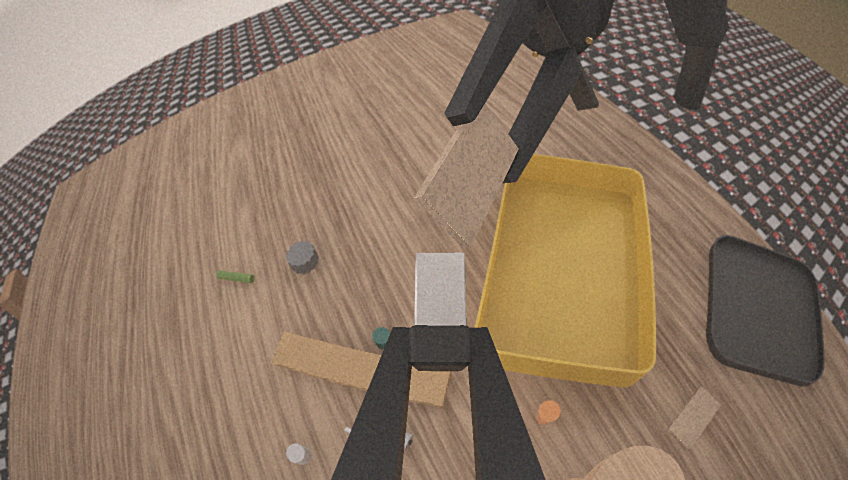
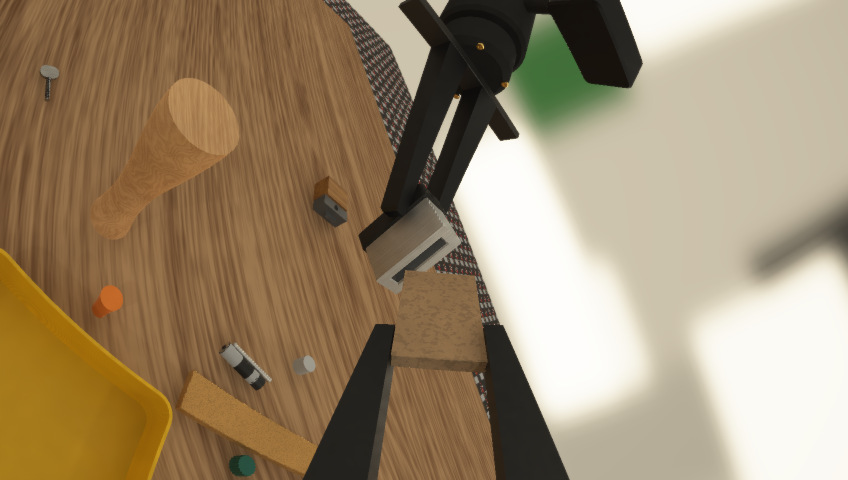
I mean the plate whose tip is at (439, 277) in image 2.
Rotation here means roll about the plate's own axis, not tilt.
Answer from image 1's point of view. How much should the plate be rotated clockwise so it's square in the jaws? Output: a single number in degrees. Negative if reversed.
5
